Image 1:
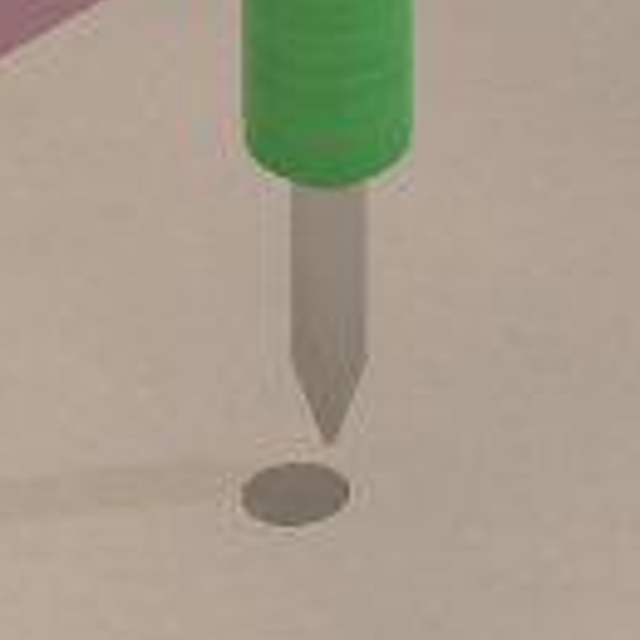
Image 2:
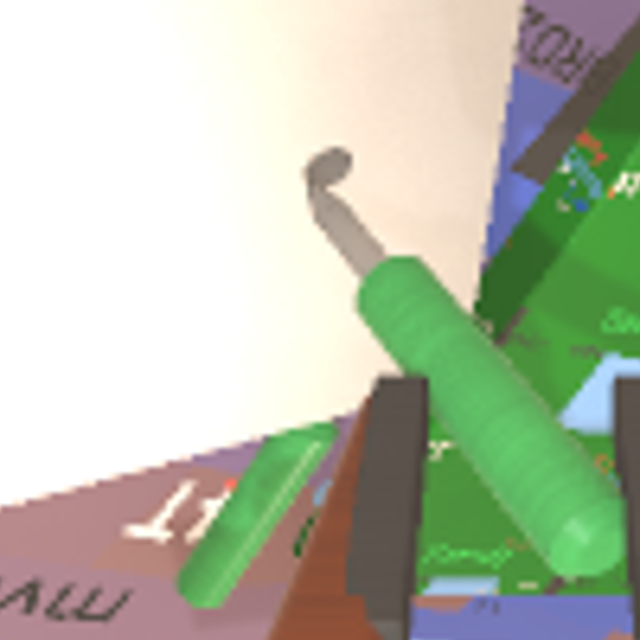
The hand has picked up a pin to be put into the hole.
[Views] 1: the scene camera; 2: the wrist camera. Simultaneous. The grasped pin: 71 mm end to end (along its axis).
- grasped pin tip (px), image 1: (329, 441)
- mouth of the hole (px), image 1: (295, 494)
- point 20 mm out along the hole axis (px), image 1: (273, 221)
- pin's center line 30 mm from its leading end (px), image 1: (327, 66)
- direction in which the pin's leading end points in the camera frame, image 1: [-0.08, 0.78, 0.62]
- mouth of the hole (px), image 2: (328, 168)
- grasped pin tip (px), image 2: (307, 184)
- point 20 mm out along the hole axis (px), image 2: (386, 268)
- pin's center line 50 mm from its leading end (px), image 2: (496, 419)
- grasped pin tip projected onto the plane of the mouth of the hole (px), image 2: (302, 175)
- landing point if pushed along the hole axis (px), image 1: (331, 465)

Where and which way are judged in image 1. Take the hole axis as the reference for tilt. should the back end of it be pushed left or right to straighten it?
left

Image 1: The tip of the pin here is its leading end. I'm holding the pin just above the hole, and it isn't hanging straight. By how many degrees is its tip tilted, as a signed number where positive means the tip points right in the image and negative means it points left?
-3°

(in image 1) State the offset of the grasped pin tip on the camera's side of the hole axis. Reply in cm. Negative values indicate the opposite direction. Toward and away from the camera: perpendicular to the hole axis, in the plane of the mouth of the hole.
-0.27

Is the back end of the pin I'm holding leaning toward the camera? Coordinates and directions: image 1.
Yes.

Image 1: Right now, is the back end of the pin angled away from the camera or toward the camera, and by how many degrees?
Toward the camera, 8 degrees
